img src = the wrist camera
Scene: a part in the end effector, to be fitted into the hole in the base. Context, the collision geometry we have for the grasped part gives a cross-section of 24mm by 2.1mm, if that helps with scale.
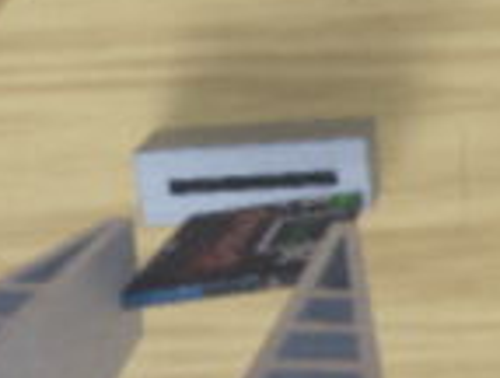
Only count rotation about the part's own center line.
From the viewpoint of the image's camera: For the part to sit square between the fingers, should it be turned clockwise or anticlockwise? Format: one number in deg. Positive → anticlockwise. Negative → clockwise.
-9
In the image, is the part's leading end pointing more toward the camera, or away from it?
away
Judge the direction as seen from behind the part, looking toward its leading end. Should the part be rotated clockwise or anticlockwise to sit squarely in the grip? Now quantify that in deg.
clockwise, 9 deg
